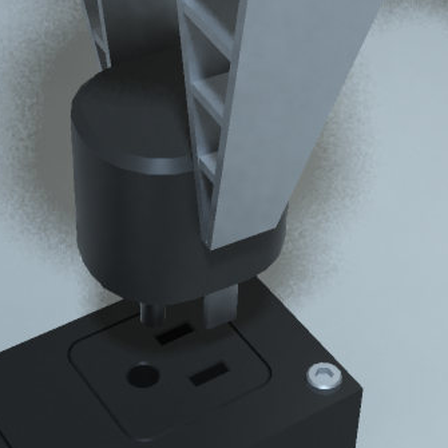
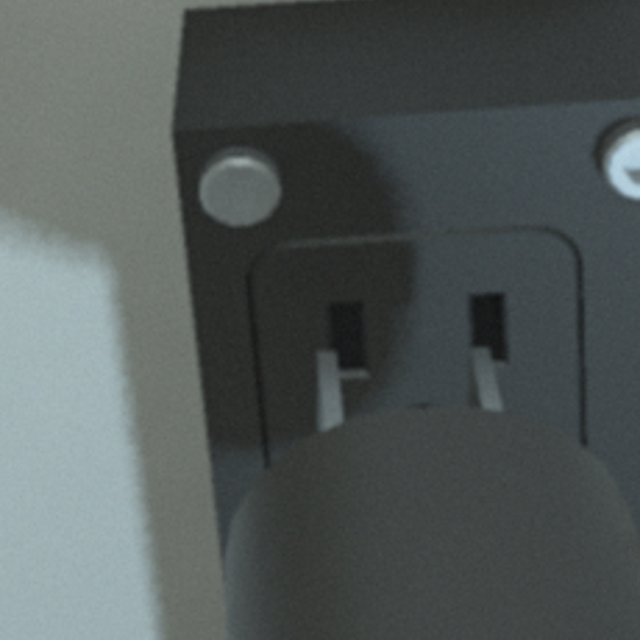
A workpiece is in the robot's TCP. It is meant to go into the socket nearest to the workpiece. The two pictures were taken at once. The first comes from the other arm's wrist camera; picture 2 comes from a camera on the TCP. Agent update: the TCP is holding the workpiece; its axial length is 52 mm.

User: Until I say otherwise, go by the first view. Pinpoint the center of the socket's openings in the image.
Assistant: (169, 362)
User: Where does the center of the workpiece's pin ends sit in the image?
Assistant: (180, 309)
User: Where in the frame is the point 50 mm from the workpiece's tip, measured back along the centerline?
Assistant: (184, 105)
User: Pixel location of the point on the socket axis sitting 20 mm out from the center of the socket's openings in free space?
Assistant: (168, 289)
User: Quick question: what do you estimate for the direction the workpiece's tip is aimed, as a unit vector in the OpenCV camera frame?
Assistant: [-0.07, 0.72, 0.69]
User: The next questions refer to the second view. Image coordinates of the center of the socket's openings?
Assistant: (420, 381)
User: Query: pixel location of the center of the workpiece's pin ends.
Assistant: (399, 426)
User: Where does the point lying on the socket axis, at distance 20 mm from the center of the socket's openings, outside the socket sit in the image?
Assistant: (438, 546)
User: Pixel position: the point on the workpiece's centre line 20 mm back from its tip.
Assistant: (427, 611)
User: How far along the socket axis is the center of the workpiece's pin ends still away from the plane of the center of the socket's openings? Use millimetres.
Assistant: 10.5 mm
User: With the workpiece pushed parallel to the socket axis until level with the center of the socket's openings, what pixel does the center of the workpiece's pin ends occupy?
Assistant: (392, 347)
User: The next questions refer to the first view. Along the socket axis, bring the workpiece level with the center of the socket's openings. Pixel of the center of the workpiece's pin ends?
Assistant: (180, 347)
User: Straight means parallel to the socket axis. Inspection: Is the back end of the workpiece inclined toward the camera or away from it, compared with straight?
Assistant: The back end is inclined 2° toward the camera.
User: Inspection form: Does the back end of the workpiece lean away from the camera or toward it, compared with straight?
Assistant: The back end leans 2° toward the camera.
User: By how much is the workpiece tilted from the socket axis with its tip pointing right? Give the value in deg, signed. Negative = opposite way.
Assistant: -1
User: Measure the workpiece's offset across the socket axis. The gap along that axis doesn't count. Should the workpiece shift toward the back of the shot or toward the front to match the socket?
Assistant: Toward the front
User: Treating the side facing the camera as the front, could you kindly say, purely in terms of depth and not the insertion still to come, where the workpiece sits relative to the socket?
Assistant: Behind it
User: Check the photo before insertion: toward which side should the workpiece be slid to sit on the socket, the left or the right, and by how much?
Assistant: The left, 2.3 mm
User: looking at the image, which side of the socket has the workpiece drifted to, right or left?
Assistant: right
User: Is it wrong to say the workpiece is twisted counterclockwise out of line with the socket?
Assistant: Yes
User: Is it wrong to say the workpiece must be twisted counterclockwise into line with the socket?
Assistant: No
